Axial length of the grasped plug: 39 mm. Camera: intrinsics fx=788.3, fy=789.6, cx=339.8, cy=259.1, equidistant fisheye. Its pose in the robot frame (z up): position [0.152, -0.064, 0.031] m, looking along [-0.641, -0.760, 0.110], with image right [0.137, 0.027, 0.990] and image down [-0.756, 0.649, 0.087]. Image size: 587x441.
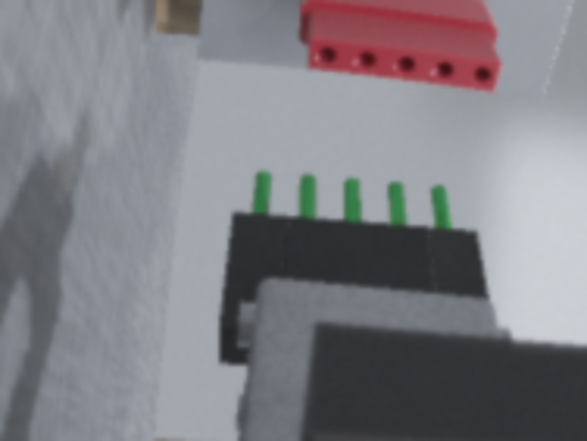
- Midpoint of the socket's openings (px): (405, 65)
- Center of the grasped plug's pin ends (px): (352, 183)
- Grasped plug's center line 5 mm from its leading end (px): (352, 202)
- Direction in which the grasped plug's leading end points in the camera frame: [-0.01, -0.73, 0.69]
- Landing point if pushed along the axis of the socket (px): (347, 109)
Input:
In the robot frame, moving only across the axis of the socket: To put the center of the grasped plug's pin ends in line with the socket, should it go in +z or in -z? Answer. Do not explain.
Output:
+z
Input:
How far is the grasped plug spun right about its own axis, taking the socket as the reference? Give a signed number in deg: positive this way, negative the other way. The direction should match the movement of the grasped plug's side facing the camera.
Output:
-1
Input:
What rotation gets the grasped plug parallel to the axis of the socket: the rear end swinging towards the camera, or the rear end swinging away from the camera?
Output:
Towards
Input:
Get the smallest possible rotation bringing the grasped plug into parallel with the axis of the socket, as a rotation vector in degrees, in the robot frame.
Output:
[0, 0, -5]
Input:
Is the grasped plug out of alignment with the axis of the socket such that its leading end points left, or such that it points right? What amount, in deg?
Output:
Right, 1°
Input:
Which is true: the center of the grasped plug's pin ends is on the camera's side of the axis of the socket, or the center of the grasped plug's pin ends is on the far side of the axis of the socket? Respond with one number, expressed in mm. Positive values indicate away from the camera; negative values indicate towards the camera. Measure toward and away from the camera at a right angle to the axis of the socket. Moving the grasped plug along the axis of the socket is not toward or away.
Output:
9
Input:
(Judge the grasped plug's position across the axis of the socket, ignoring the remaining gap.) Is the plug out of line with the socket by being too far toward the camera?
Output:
No
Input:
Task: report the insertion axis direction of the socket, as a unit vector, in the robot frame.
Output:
[0.03, -1.00, 0.00]
